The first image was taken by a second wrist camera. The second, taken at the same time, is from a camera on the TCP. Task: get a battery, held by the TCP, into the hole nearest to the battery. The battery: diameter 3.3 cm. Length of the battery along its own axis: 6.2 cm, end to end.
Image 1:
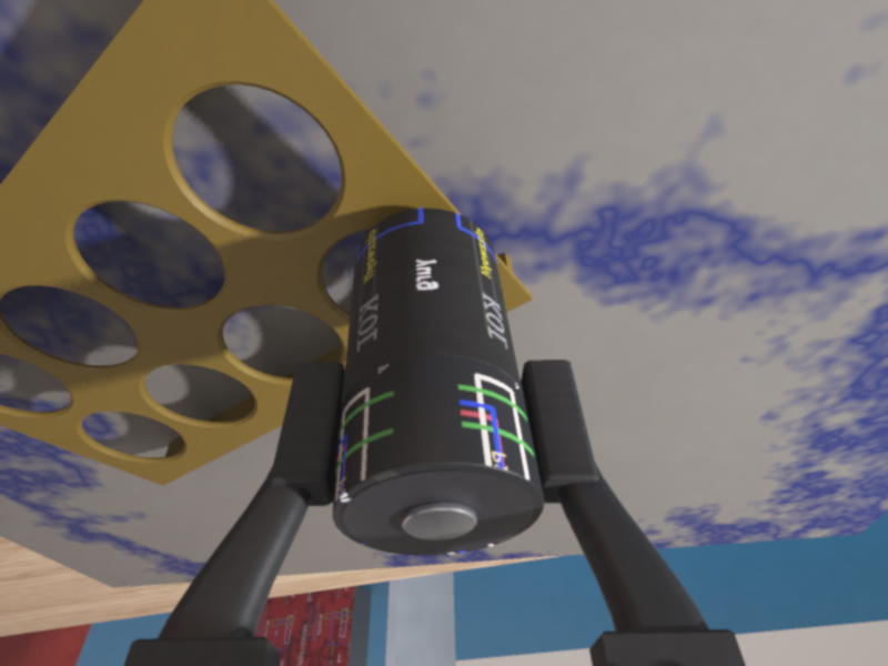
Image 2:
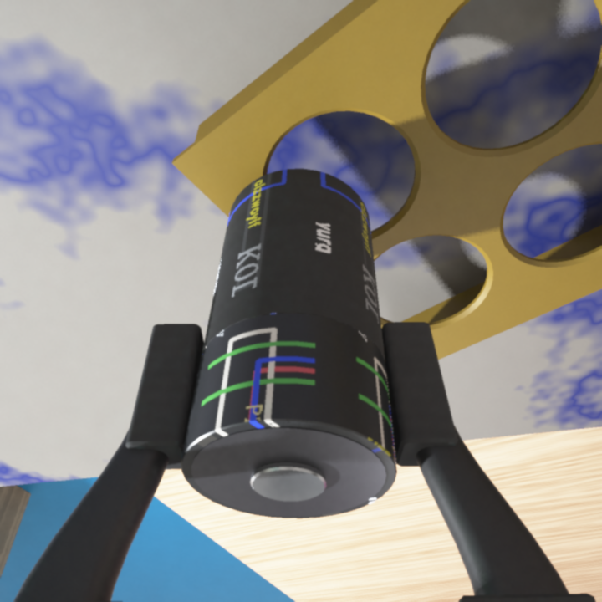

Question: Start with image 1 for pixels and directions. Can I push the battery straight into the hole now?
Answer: Not yet. Tilt the battery's back end 2° left, pivoting on its tip. Move the battery 8.8 mm left and 10.1 mm away from the camera. Then guide it straight in.
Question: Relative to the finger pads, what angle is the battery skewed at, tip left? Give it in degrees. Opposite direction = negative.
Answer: 2
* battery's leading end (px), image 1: [425, 267]
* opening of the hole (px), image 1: [388, 284]
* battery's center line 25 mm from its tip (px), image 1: [430, 346]
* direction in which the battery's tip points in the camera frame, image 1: [-0.06, -0.73, 0.68]
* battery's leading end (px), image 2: [299, 229]
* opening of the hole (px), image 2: [341, 184]
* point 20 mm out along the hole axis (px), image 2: [348, 239]
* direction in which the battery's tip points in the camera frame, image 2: [0.02, -0.72, 0.69]
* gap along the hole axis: 4.1 mm
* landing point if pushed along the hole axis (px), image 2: [298, 218]
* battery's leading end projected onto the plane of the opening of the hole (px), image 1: [425, 256]
